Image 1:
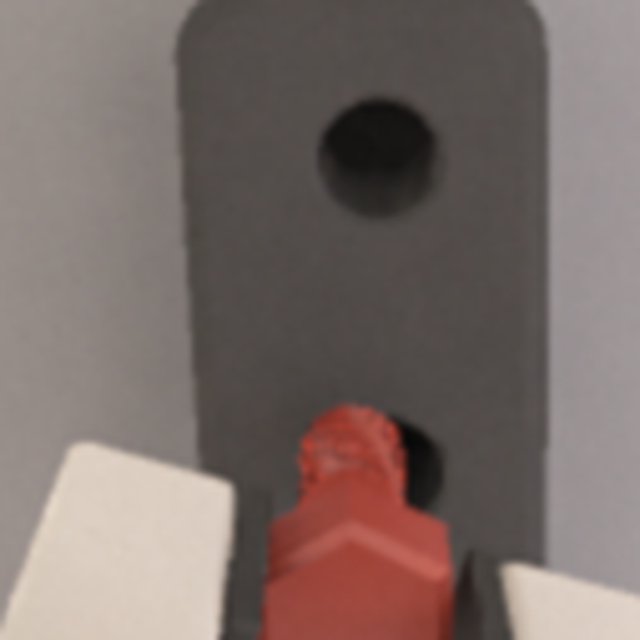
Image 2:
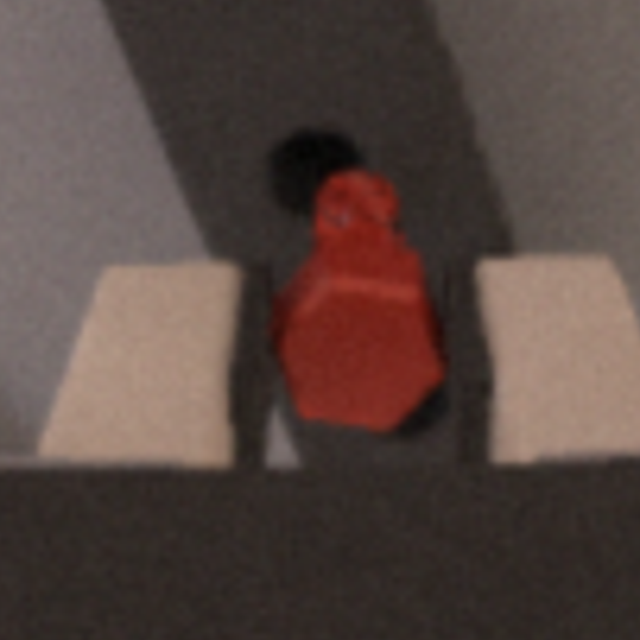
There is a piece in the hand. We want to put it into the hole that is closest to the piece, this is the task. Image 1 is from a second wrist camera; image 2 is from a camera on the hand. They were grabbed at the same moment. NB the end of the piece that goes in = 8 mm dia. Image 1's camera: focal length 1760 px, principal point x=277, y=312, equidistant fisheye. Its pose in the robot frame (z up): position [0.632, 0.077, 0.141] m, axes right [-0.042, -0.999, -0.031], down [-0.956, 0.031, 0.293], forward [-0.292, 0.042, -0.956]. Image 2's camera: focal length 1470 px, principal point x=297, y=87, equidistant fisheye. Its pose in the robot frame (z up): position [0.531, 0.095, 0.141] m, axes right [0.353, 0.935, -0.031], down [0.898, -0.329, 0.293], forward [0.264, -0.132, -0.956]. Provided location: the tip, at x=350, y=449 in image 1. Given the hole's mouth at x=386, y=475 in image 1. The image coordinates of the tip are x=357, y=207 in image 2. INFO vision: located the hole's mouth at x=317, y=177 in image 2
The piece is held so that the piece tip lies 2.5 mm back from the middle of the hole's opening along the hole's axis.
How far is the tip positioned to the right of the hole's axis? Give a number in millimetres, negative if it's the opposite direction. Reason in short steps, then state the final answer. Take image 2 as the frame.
Tip at x=357, y=207, hole at x=317, y=177
Gap along the axis ≈ 2.5 mm
Pushed straight in, it lands at x=357, y=198
Its miss has a component of 40.5 px to the right
Scale that way ≈ 10.31 px/mm
Offset = 40.5 / 10.31 = 3.9 mm
So: +3.9
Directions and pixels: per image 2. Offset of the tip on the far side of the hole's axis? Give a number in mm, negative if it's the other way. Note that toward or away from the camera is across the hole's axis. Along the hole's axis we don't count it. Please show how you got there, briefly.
Image 2: tip at x=357, y=207, hole at x=317, y=177
Image 1: tip at x=350, y=449, hole at x=386, y=475
Let g be the gap along the axis, d the offset away from image 2's camera, and s the offset to the right in image 2
s ≈ 3.9 mm
In image 2 it looks 2.7 mm out along the axis: 0.35 g + 0.94 d - 0.04 s = 2.7
In image 1 it looks -2.3 mm out along the axis: 0.38 g - 0.85 d - 0.37 s = -2.3
Solving: g = 2.5 mm, d = 2.1 mm
So: +2.1
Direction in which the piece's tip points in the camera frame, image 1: [0.03, -0.29, 0.96]
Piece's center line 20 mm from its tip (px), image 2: x=359, y=297
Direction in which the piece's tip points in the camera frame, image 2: [0.03, -0.29, 0.96]
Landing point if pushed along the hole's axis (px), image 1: x=349, y=438
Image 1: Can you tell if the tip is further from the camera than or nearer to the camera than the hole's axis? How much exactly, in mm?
3.4 mm nearer
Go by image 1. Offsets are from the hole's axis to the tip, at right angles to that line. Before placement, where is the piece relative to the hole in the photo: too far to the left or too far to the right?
It's too far to the left.
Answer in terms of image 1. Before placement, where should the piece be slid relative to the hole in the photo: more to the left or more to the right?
It should be slid more to the right.
